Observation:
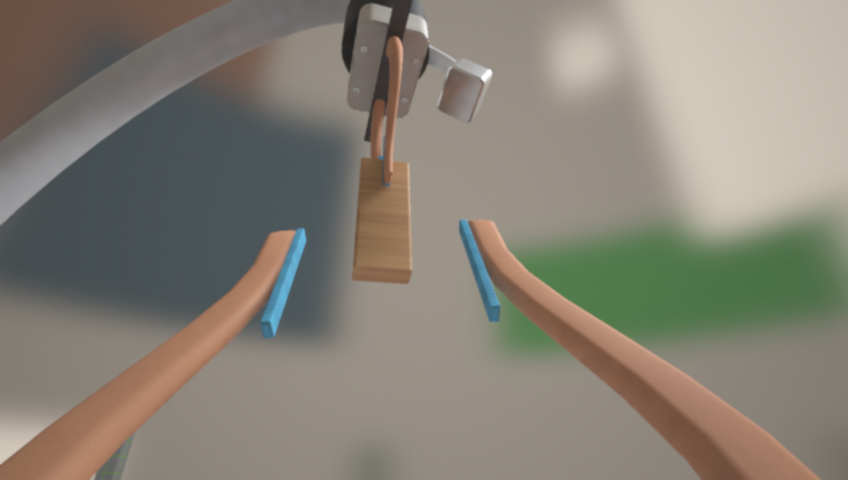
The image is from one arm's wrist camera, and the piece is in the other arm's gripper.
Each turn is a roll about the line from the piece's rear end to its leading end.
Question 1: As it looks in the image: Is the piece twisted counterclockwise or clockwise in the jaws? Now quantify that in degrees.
Counterclockwise, 5°
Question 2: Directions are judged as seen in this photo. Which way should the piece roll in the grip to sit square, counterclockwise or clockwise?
Clockwise
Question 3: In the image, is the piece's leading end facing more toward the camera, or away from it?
Toward
